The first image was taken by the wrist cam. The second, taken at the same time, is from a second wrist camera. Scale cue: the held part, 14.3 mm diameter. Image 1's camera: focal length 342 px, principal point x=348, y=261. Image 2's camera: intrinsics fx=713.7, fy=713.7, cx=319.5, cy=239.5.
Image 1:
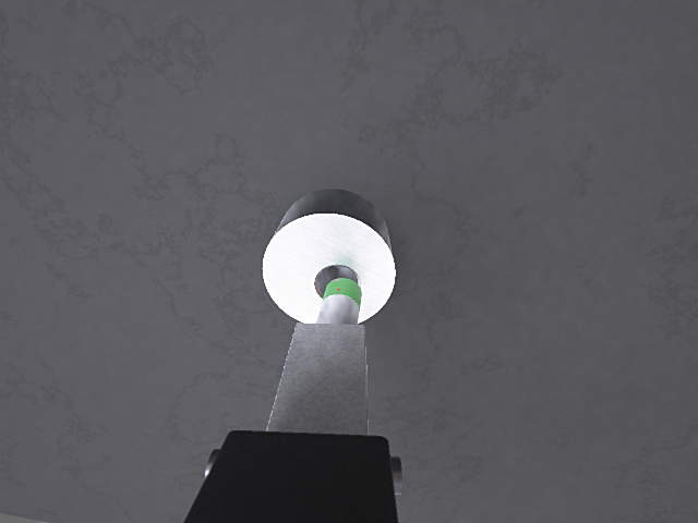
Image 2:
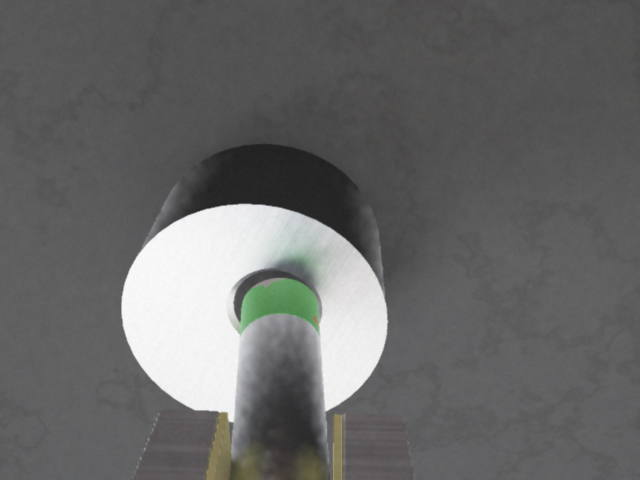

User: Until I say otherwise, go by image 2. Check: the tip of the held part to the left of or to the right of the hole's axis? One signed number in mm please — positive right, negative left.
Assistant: 1
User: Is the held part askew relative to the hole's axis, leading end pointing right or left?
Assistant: left
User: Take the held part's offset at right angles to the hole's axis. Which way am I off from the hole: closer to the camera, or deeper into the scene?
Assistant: Closer to the camera.
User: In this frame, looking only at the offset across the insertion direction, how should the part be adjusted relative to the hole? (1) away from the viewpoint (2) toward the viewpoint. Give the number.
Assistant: 1
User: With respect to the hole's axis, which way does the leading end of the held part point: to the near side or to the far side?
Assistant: near side
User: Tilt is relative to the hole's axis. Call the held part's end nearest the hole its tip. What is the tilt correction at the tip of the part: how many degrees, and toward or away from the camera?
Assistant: 5° away from the camera
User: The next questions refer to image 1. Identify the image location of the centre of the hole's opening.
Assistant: x=337, y=284
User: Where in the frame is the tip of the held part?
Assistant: x=343, y=292
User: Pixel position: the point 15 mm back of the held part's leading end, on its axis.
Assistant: x=338, y=318
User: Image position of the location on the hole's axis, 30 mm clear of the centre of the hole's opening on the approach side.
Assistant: x=332, y=335
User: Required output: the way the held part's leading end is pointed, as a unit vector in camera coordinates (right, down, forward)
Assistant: [0.12, -0.53, 0.84]
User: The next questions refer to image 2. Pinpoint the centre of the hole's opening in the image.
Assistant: x=274, y=309
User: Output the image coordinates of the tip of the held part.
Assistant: x=280, y=307
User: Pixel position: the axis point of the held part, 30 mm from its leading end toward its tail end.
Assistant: x=279, y=431
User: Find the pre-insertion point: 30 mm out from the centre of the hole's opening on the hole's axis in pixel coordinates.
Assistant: x=258, y=417
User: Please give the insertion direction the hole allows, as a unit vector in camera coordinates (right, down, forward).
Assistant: [0.03, -0.47, 0.88]
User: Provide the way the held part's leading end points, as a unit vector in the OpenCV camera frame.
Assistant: [-0.04, -0.55, 0.83]
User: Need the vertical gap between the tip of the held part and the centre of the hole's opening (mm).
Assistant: 3 mm
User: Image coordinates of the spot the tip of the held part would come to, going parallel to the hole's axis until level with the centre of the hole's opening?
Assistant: x=281, y=298
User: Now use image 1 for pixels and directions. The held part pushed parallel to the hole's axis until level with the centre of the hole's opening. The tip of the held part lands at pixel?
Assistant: x=344, y=288
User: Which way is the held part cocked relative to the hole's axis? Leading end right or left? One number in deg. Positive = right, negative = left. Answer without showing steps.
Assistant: 5
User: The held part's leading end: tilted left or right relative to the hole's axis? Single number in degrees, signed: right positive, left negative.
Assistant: 5
